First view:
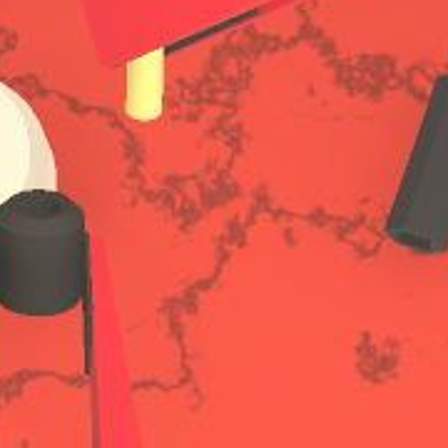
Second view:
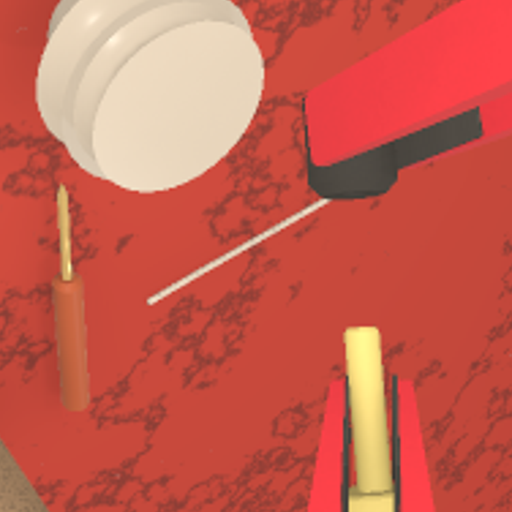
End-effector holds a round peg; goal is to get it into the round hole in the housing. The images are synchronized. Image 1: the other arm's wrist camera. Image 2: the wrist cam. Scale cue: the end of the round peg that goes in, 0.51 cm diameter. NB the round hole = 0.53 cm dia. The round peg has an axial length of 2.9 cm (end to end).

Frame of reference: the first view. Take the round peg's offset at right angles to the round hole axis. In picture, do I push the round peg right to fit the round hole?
No

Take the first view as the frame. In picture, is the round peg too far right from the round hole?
Yes

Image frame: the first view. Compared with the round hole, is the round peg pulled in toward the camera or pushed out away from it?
Pulled in

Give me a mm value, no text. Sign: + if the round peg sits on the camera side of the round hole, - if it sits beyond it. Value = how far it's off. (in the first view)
14.8
